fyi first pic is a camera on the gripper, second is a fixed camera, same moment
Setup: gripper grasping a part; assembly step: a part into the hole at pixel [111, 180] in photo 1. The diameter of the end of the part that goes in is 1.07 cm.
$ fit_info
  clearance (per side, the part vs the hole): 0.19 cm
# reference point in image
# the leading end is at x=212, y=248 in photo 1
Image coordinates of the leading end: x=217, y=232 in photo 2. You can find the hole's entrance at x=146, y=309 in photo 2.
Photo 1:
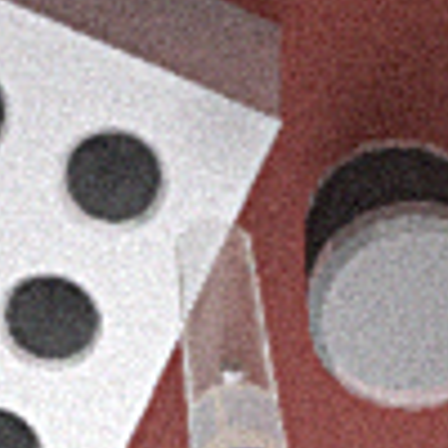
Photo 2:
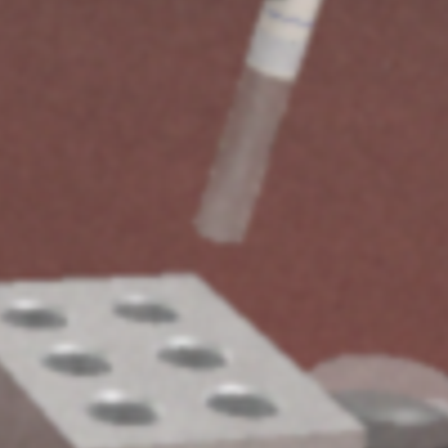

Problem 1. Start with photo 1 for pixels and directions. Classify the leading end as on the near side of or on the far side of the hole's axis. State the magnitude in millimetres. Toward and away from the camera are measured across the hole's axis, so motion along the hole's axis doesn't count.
1.0 mm to the far side
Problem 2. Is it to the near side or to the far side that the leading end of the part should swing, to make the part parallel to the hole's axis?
Far side
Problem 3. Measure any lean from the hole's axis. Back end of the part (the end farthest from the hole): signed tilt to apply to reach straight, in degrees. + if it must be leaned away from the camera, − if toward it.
-8°
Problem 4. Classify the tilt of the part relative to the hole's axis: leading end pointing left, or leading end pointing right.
Left
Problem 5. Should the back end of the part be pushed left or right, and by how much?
Left, 8°
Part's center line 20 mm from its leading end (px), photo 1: x=223, y=328
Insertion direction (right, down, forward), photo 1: [-0.03, -0.35, 0.94]
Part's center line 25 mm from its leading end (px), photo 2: x=251, y=127
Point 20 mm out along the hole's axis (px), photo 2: x=155, y=220
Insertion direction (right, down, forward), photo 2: [-0.10, 0.96, 0.27]
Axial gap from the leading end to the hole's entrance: 15.8 mm
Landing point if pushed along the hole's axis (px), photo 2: x=210, y=301
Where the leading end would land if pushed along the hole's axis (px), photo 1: x=216, y=209
